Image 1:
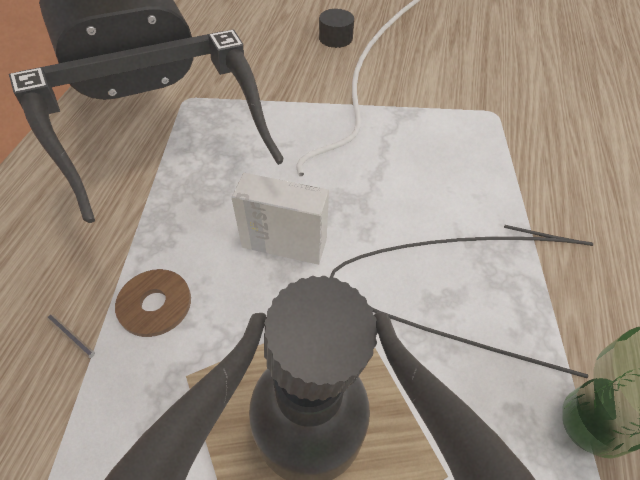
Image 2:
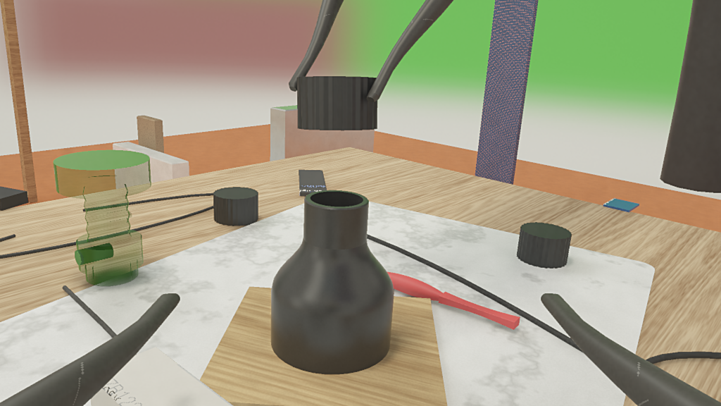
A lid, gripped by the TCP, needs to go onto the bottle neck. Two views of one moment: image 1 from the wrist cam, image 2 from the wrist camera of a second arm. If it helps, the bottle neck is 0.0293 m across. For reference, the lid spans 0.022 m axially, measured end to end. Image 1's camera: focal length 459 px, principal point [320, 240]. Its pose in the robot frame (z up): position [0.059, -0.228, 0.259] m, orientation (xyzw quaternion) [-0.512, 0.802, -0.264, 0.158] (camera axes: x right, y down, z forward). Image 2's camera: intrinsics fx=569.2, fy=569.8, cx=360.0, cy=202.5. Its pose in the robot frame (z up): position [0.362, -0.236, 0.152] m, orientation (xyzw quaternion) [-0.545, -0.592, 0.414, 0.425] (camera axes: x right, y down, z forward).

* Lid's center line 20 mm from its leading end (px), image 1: [321, 328]
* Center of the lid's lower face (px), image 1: [314, 348]
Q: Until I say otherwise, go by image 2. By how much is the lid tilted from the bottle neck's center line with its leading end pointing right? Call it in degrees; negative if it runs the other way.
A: 2
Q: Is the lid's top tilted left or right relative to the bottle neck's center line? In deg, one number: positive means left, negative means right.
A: 2
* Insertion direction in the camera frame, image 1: [-0.02, 0.59, 0.81]
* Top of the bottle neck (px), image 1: [309, 376]
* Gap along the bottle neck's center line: 31.5 mm
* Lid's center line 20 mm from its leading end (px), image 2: [337, 81]
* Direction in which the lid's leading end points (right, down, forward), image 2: [-0.01, 0.98, 0.17]
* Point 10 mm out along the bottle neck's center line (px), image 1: [309, 367]
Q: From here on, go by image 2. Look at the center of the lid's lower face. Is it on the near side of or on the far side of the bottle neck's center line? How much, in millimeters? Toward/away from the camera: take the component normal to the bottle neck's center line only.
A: Far side, 1.9 mm
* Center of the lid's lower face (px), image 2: [337, 128]
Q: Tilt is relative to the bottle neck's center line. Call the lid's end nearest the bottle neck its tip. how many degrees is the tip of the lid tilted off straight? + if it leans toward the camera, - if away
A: +7°
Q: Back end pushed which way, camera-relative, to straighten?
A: Toward the camera.
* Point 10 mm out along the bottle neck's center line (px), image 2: [337, 177]
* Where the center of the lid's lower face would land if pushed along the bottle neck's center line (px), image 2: [334, 197]
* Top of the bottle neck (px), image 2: [336, 198]
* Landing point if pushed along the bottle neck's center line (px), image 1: [313, 379]
